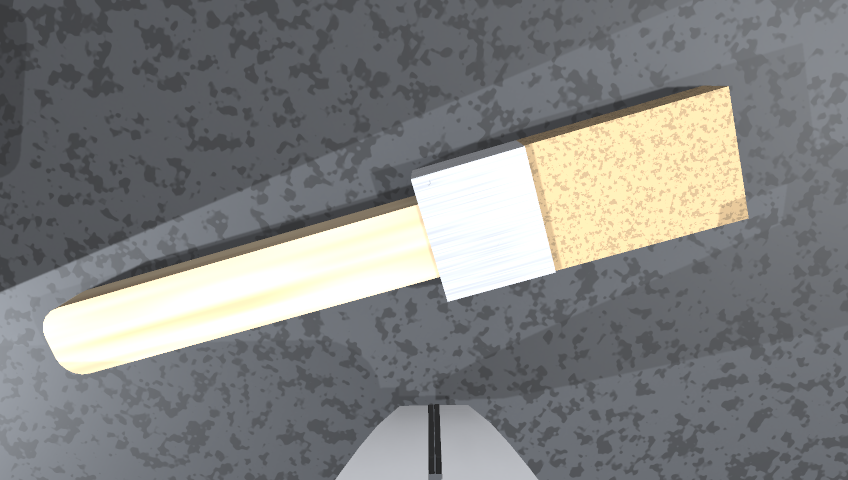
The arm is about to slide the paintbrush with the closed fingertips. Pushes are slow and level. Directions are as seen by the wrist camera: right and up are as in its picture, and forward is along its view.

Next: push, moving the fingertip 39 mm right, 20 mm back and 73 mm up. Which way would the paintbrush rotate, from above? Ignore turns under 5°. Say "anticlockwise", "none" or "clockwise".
anticlockwise
